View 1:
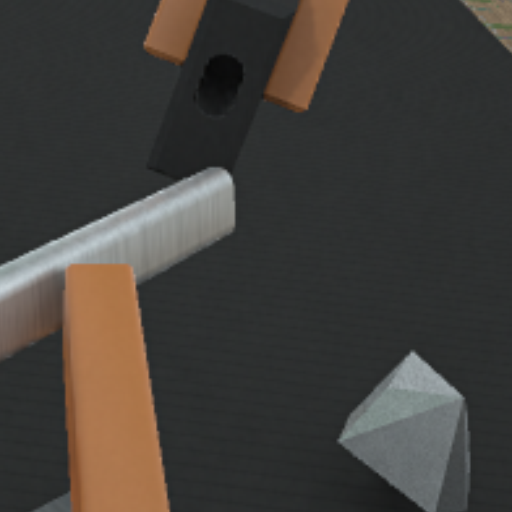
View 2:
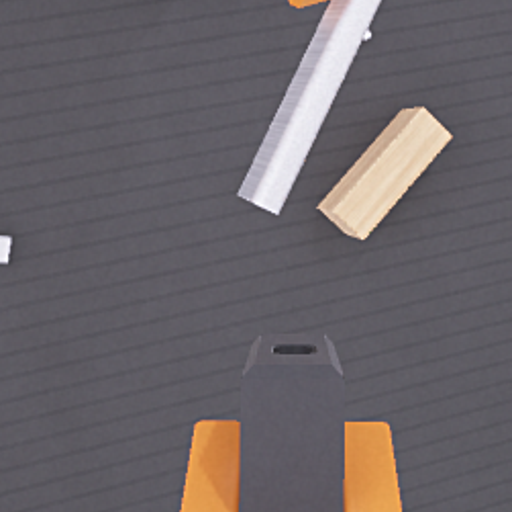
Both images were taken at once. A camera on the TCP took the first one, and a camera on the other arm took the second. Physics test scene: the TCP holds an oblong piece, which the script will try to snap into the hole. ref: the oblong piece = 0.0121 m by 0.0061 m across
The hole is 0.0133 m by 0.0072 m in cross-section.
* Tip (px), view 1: (219, 200)
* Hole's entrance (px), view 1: (219, 86)
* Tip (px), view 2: (257, 204)
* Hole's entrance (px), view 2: (294, 348)
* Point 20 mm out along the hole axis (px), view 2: (295, 234)
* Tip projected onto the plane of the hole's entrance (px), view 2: (255, 342)
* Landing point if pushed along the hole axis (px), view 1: (240, 136)

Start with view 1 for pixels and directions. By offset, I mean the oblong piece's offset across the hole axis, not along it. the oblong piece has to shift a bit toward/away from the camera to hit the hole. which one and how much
toward, 8 mm

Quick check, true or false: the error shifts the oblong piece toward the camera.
False

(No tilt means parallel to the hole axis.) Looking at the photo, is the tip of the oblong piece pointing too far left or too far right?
It's pointing too far right.

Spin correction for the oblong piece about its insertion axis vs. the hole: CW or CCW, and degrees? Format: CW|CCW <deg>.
CW 25.8
